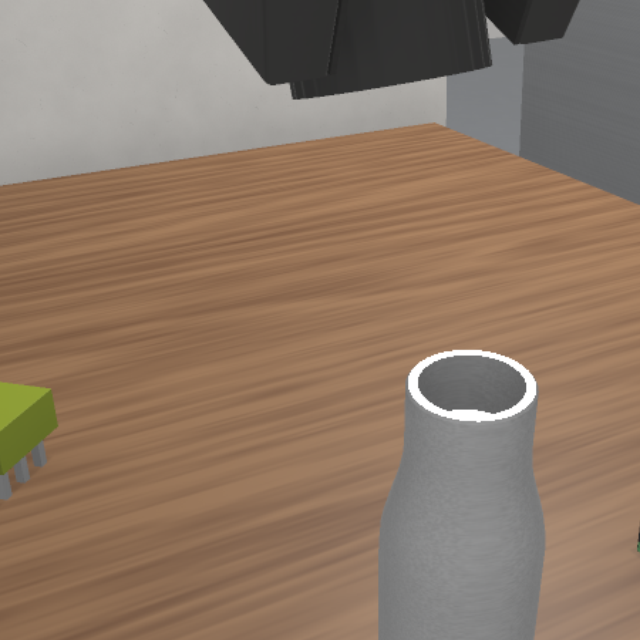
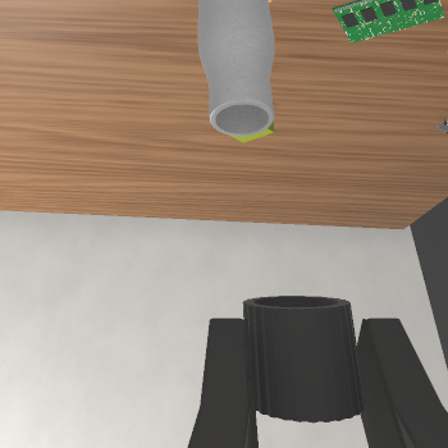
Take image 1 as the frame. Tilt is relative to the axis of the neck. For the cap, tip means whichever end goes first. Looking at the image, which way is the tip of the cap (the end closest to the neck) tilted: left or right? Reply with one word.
right
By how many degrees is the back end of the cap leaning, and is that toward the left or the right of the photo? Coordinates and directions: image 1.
11.2°, toward the left.
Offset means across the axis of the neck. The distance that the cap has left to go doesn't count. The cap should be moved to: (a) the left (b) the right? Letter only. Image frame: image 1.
b
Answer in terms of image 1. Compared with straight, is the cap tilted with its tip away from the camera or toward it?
It's tilted with its tip toward the camera.
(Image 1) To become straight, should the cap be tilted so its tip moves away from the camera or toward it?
It should be tilted so its tip moves away from the camera.
